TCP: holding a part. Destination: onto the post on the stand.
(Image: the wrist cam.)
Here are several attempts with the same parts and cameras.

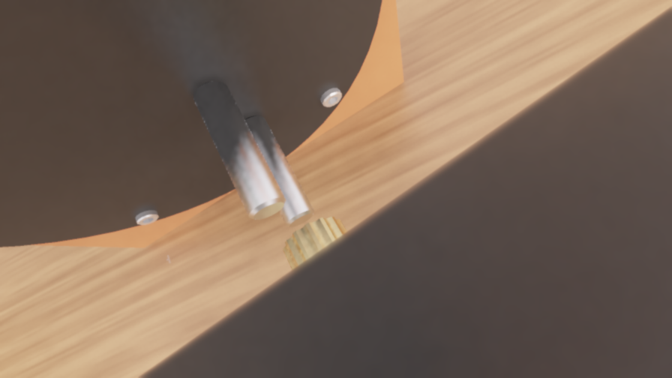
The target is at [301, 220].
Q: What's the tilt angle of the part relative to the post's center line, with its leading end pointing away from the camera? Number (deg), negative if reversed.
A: 14
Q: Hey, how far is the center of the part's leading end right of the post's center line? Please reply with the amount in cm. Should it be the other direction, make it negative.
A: 0.06

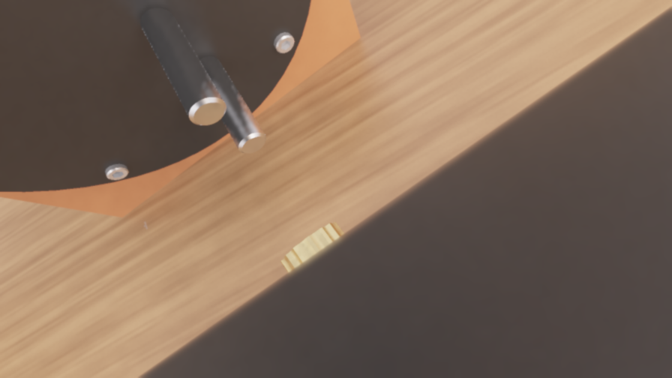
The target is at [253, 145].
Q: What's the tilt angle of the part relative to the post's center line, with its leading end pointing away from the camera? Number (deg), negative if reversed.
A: -6
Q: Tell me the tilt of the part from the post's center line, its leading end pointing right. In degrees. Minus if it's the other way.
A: -5

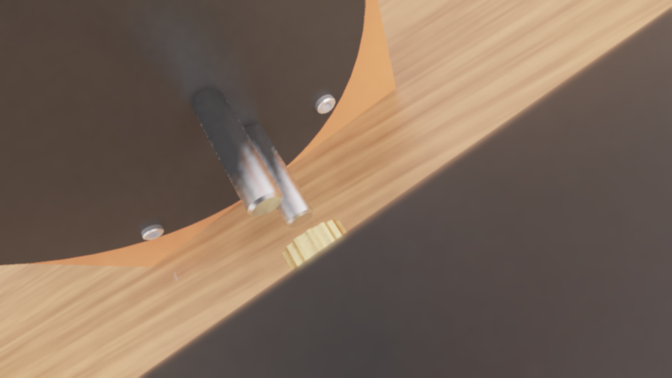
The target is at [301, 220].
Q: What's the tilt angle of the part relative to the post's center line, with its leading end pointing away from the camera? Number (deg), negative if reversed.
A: 0
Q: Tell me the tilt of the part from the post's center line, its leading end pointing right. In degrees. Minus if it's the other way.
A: 0
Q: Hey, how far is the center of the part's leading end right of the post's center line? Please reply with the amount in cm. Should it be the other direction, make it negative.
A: -0.01

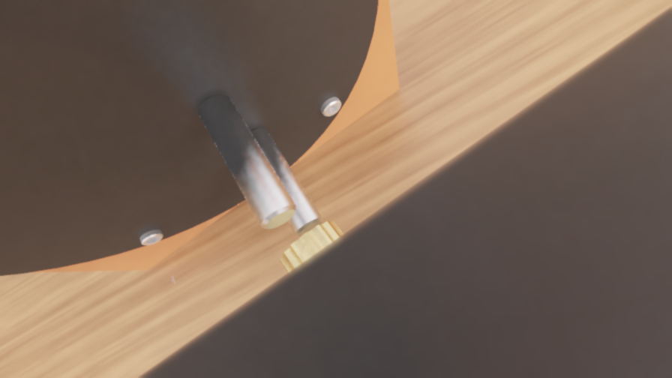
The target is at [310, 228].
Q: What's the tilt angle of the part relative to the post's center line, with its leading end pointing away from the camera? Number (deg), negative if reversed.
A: 1
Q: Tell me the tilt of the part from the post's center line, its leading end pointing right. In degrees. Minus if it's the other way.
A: -5
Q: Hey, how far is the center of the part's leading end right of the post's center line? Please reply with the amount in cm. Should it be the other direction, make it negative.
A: -0.22

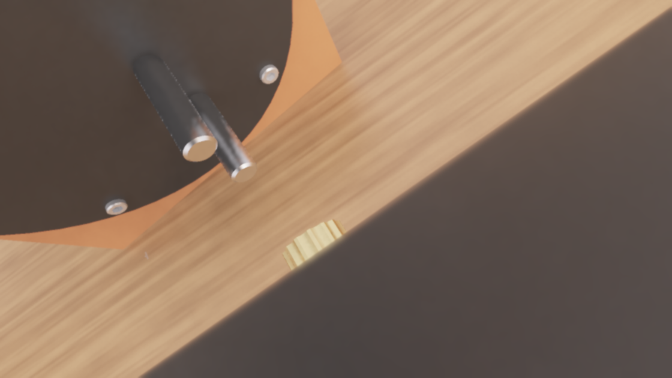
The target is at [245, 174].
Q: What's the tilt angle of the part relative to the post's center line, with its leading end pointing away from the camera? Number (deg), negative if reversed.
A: -1
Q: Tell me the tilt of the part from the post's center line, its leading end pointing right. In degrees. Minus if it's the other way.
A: 4
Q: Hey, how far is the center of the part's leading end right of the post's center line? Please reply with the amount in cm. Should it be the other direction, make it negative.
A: 0.48

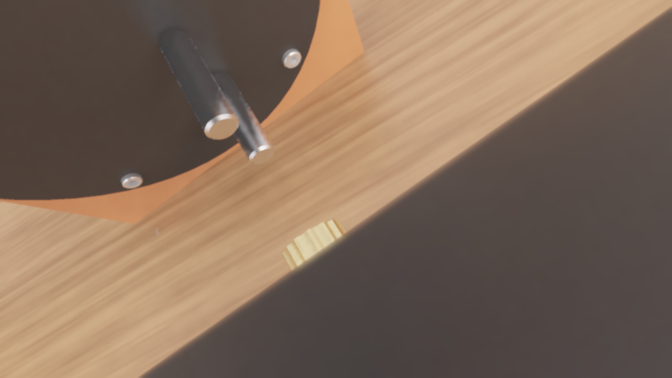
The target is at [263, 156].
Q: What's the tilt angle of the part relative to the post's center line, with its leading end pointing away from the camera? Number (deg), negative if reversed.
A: 0
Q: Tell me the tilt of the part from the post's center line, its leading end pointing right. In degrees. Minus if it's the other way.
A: 0
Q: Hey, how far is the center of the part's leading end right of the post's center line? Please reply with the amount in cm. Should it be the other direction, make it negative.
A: 0.00

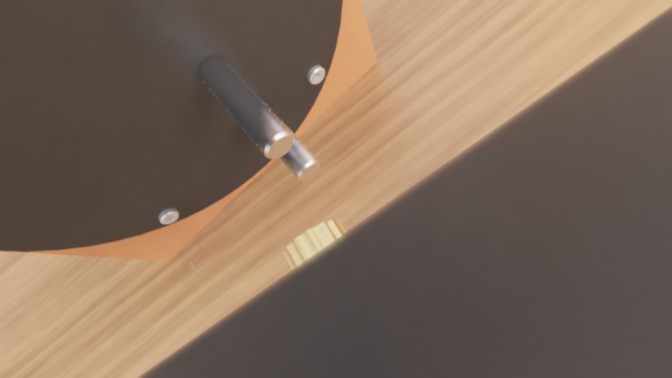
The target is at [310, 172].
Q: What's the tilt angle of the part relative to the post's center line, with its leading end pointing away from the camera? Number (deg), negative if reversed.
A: -2
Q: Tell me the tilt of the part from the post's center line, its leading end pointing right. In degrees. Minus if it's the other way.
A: 8
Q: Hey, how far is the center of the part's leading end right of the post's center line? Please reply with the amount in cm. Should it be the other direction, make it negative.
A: -1.15

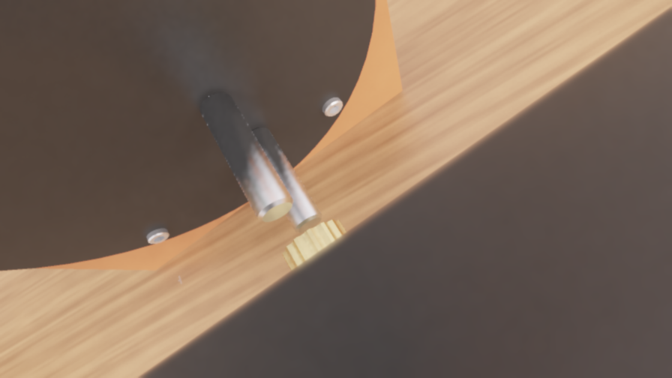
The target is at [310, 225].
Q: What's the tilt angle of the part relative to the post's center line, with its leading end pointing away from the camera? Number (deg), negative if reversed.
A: 0
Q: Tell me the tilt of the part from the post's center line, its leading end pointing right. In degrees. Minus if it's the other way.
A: 0
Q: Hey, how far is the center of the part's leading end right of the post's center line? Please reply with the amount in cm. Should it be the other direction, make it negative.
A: -0.14
